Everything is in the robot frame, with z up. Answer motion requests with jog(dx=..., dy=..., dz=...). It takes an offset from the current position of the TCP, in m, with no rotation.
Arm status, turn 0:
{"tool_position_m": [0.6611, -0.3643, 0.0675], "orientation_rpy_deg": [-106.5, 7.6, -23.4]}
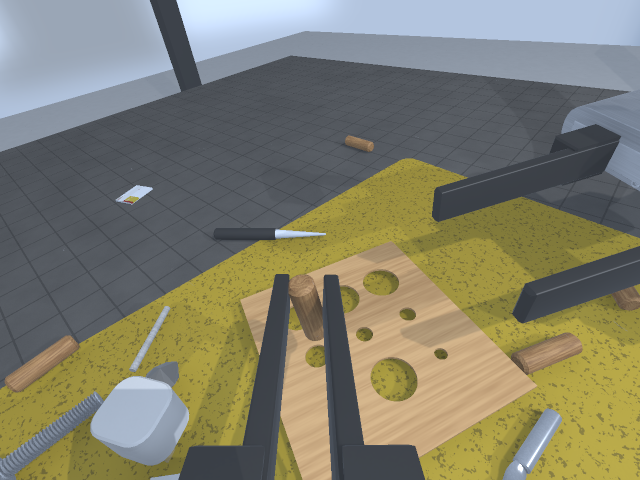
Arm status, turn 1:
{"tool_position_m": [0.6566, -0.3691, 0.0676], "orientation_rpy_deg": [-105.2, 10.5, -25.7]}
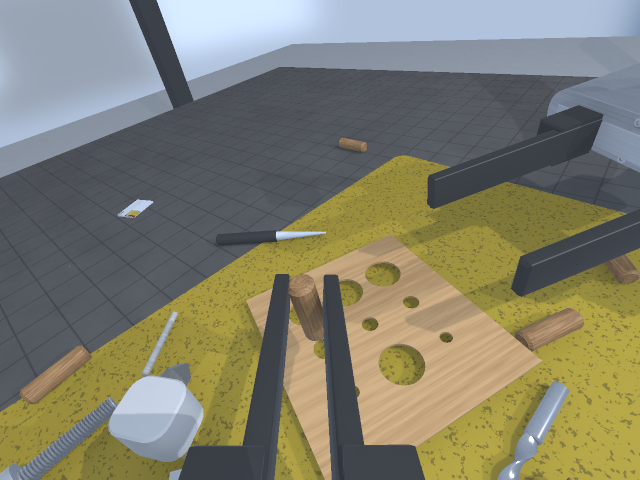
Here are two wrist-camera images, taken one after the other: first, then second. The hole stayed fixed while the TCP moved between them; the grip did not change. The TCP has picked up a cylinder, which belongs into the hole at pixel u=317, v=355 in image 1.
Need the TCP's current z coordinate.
0.0676

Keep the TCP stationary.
jog(dx=0.0000, dy=0.0000, dz=0.0000)
